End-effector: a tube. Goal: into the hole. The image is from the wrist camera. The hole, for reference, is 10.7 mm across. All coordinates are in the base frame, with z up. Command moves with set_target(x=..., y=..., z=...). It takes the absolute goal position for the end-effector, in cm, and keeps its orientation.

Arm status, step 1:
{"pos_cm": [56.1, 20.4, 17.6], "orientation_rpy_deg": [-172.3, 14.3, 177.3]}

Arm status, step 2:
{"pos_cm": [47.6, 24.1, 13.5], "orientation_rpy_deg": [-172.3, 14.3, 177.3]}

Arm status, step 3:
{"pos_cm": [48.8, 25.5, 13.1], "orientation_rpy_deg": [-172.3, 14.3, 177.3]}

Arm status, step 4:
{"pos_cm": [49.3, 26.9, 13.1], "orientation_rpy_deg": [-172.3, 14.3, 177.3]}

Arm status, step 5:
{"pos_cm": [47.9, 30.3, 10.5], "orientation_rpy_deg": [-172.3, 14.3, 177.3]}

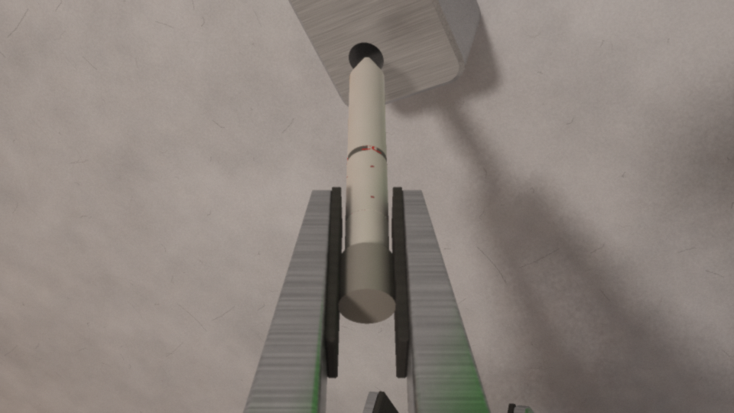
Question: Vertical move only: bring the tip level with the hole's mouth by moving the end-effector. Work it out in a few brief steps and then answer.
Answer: Now at [47.9, 30.3, 10.5]
Move by [0.0, 0.0, -1.1]
x: 47.9 + 0.0 = 47.9
y: 30.3 + 0.0 = 30.3
z: 10.5 - 1.1 = 9.4
Final answer: set_target(x=47.9, y=30.3, z=9.4)

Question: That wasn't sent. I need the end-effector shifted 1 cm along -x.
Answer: set_target(x=46.9, y=30.3, z=10.5)
